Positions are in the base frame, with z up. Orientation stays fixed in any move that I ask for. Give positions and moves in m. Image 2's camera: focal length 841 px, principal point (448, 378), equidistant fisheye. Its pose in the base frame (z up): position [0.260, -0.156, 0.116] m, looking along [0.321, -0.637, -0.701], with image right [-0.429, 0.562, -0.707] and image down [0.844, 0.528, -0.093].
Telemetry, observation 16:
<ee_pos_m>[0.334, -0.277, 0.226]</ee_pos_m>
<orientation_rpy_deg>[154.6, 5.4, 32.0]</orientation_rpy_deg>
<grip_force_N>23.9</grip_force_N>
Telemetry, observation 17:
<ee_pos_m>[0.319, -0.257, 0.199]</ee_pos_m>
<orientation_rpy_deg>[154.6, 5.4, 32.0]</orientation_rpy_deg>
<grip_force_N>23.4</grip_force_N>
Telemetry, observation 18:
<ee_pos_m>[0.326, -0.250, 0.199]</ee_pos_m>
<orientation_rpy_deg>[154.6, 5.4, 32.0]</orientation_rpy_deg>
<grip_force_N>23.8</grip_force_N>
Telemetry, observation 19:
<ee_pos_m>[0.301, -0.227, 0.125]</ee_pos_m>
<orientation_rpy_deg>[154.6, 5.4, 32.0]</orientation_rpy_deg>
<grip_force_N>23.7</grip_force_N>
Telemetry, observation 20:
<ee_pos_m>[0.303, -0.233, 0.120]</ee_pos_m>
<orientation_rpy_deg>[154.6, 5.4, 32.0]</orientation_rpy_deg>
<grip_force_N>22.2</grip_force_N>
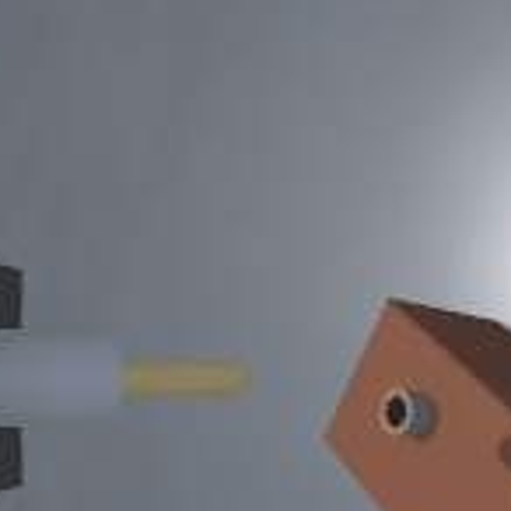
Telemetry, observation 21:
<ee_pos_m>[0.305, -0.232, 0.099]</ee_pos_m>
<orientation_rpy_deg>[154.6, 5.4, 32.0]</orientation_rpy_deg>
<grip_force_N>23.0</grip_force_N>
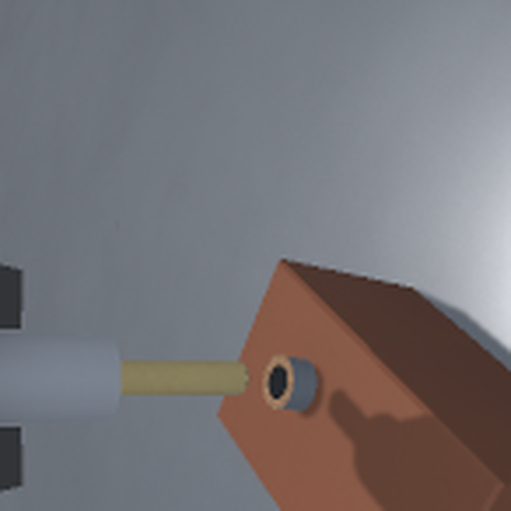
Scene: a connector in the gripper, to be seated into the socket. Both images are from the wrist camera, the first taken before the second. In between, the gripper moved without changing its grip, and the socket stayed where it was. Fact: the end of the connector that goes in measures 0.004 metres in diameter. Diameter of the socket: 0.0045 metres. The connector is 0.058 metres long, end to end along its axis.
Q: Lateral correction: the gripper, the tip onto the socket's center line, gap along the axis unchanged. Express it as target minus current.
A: [0.002, -0.003, 0.000]

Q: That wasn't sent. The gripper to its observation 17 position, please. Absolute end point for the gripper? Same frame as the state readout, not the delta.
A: [0.319, -0.257, 0.199]
